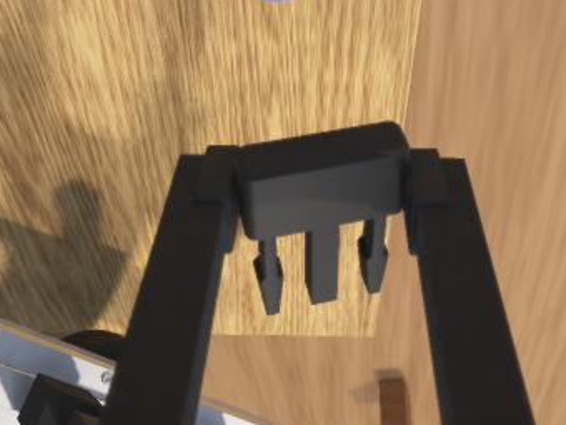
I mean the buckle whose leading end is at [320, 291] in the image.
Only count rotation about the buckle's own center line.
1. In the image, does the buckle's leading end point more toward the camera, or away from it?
away
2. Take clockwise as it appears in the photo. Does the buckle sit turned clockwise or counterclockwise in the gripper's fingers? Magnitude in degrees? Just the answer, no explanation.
counterclockwise, 15°
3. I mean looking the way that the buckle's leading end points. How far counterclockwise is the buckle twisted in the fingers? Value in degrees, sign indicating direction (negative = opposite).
15
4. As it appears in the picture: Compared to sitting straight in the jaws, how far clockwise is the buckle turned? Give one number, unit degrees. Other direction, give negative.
-15
